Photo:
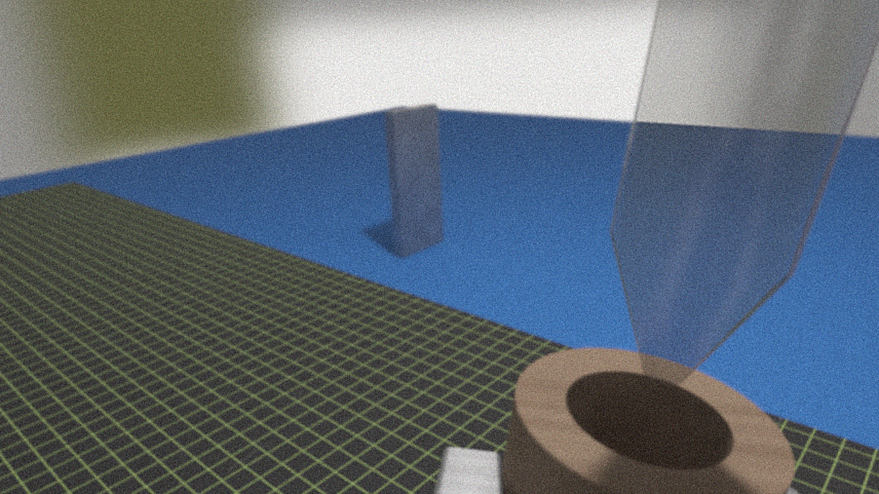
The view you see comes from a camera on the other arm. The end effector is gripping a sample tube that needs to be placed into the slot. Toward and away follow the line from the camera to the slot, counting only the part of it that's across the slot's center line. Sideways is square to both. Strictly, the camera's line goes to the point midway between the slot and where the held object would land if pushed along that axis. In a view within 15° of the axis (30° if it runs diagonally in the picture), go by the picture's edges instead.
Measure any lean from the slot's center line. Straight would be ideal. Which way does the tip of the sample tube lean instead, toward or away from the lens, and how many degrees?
Away from the lens, 5°

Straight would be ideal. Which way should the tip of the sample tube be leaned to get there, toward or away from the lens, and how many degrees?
Toward the lens, 5°

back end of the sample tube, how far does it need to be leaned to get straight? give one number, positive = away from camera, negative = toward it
+5°

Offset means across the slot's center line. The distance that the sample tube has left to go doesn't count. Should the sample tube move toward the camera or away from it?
toward

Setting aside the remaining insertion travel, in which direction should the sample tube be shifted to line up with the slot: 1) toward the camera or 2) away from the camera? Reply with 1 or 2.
1
